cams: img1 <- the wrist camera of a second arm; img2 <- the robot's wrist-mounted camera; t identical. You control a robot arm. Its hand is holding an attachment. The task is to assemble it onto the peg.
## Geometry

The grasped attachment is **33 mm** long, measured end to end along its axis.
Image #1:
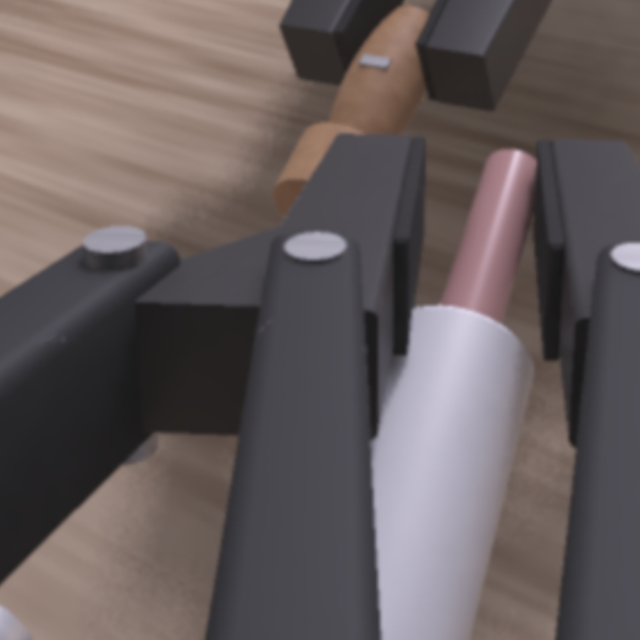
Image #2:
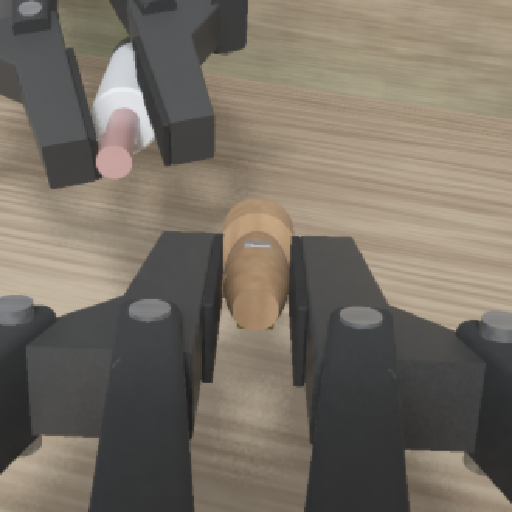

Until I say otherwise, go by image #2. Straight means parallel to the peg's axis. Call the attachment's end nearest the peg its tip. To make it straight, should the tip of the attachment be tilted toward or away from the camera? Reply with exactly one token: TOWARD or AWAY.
TOWARD

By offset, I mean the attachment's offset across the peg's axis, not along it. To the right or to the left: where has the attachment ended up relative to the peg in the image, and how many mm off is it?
To the right, 25 mm

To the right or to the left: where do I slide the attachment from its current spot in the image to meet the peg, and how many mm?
To the left, 25 mm

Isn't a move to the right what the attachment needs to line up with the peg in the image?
No

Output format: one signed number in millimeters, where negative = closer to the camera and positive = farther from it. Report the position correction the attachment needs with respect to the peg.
-13

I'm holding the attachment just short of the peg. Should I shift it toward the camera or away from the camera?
I should shift it toward the camera.

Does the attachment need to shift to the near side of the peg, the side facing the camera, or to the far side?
near

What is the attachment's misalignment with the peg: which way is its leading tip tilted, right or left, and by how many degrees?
Right, 5 degrees

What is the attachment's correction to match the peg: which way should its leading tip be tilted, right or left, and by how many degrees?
Left, 5 degrees
